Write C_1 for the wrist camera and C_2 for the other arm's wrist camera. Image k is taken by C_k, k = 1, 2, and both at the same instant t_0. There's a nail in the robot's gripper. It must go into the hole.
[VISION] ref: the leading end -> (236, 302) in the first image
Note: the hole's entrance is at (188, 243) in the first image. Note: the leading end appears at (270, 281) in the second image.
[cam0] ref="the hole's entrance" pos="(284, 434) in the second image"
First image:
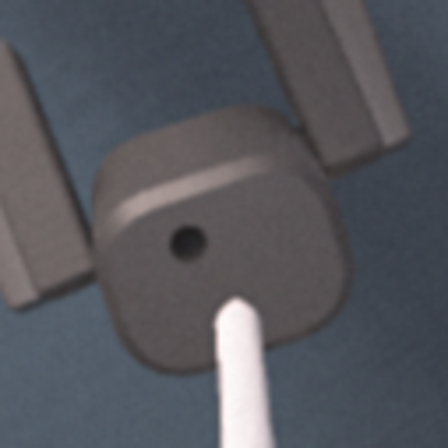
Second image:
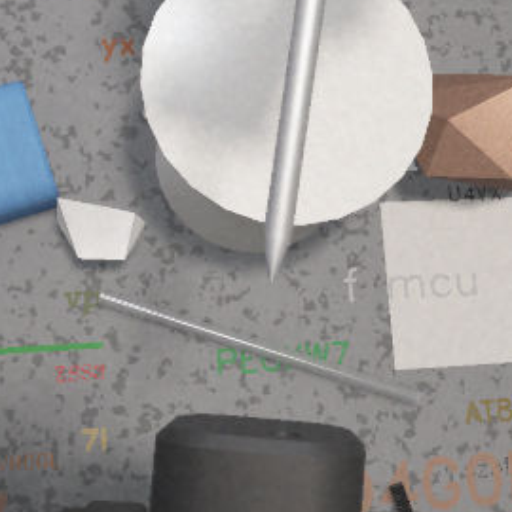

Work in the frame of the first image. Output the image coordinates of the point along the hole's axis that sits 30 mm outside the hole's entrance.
(210, 344)
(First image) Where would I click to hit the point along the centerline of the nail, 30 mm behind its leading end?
(247, 431)
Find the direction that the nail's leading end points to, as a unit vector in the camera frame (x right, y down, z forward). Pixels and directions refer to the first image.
[-0.06, -0.15, 0.99]
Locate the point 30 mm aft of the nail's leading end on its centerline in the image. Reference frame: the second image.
(302, 58)
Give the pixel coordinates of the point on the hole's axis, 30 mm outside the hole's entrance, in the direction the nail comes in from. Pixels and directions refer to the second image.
(301, 203)
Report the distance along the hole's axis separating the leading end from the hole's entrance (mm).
20 mm
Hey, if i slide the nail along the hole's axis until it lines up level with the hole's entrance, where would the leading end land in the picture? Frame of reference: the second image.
(259, 430)
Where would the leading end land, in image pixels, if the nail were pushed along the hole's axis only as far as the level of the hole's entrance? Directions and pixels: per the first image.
(219, 241)
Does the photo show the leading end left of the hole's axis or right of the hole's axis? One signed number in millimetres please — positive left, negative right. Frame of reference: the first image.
-3
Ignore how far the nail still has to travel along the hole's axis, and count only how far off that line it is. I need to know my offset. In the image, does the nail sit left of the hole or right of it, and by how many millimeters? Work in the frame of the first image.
Right of it, 3 mm
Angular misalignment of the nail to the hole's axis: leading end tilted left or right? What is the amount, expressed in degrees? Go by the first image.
right, 4°
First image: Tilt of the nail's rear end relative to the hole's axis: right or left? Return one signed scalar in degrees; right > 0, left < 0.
-4
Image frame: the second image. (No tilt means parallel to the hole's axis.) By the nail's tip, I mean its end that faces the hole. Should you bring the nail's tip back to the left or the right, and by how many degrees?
The right, 4°
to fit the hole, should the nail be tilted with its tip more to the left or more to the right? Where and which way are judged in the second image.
right
